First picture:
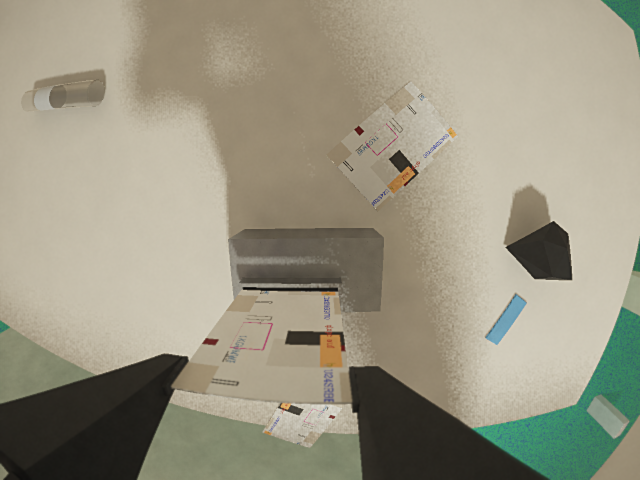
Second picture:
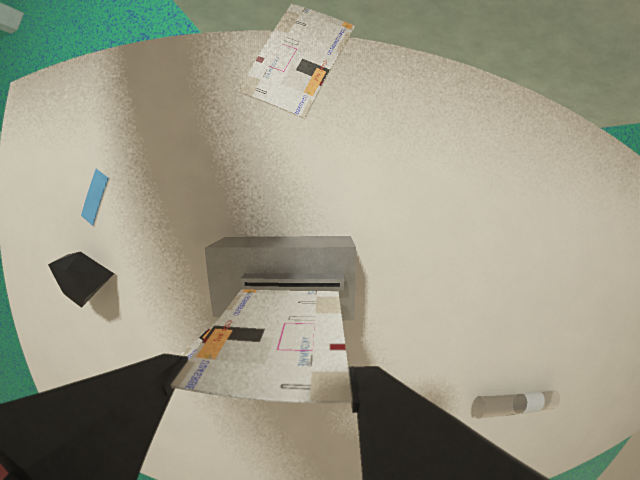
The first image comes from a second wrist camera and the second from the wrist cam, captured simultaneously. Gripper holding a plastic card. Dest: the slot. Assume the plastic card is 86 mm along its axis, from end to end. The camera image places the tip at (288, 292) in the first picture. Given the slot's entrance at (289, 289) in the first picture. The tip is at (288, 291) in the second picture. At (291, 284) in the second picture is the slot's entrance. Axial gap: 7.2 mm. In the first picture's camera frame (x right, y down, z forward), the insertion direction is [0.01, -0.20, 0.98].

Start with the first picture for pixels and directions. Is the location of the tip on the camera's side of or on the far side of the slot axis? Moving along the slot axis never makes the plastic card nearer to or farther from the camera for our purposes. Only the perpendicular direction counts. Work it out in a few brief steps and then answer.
The first picture: tip at (288, 292), slot at (289, 289)
The second picture: tip at (288, 291), slot at (291, 284)
Let g be the gap along the axis, d the offset away from the first picture's camera, and s the offset to the right in the first picture
s ≈ 0.2 mm
In the first picture it looks 1.4 mm out along the axis: 0.38 g + 0.93 d = 1.4
In the second picture it looks 3.8 mm out along the axis: 0.36 g - 0.93 d + 0.04 s = 3.8
Solving: g = 7.0 mm, d = -1.4 mm
Answer: camera's side

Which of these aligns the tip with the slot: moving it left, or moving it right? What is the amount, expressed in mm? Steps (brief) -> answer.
Tip at (288, 292), slot at (289, 289)
Gap along the axis ≈ 7.2 mm
Pushed straight in, it lands at (290, 287)
Its miss has a component of 0.3 px right
Scale that way ≈ 1.74 px/mm
Offset = 0.3 / 1.74 = 0.2 mm
Answer: left, 0.2 mm

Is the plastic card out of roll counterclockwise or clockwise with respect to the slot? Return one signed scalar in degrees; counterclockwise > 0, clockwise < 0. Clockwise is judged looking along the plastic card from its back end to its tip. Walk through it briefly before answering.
Across its tip, its midline runs from (243, 290) to (335, 292)
Matched to the slot, that would run from (243, 291) to (335, 292)
So it's rolled about 1° clockwise
Answer: -1

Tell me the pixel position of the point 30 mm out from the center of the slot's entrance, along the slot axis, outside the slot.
(282, 312)

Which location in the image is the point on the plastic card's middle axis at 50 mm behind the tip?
(274, 338)

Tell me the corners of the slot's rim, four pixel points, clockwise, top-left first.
(242, 286), (337, 287), (337, 291), (242, 290)

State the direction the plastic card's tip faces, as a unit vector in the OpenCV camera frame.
[0.01, -0.19, 0.98]

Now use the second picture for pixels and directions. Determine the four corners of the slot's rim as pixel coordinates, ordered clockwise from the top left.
(244, 282), (340, 282), (340, 286), (244, 286)

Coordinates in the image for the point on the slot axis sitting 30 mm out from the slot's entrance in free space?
(284, 306)

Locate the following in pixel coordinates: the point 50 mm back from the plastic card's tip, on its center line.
(274, 337)

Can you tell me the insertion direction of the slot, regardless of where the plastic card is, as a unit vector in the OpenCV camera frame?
[0.02, -0.19, 0.98]

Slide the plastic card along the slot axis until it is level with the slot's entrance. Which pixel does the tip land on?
(290, 286)
